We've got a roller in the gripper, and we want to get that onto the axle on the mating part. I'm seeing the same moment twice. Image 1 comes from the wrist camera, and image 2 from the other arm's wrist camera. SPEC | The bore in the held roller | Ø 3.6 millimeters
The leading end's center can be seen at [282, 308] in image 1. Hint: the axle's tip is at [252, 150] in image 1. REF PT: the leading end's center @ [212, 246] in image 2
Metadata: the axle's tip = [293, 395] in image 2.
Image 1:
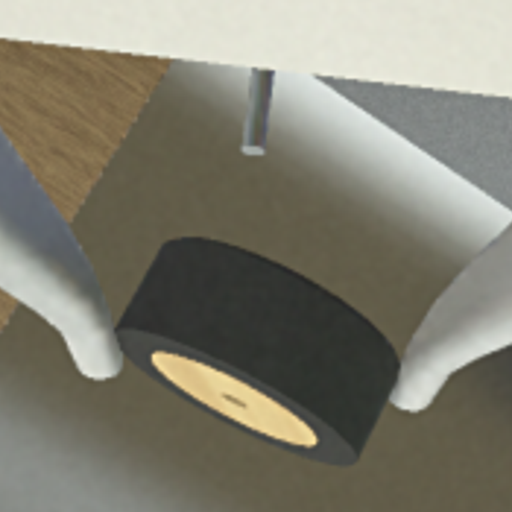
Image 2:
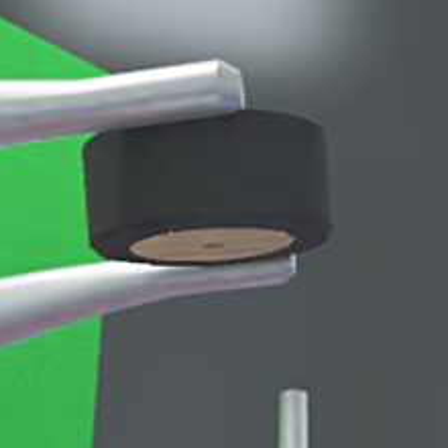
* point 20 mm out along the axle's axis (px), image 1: [234, 297]
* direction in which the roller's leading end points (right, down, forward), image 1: [0.44, -0.87, 0.22]
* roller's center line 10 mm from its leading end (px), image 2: [207, 167]
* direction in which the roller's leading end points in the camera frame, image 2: [0.07, 1.00, 0.03]
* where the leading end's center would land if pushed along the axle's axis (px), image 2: [210, 421]
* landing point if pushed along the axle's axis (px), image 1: [305, 119]
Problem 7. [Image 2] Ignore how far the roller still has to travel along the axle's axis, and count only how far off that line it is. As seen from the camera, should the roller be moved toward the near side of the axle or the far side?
near
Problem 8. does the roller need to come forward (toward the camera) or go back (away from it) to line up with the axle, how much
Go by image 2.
forward, 8.3 mm
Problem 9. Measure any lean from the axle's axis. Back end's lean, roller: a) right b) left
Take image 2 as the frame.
b
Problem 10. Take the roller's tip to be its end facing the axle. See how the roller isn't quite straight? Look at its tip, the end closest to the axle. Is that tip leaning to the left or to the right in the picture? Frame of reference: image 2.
Right
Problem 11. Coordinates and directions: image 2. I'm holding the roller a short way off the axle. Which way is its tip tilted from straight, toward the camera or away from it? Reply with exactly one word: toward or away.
away
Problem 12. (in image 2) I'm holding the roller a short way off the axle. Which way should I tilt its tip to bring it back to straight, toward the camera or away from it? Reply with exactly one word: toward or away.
toward
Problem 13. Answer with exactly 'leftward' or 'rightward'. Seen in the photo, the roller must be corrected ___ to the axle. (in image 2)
rightward
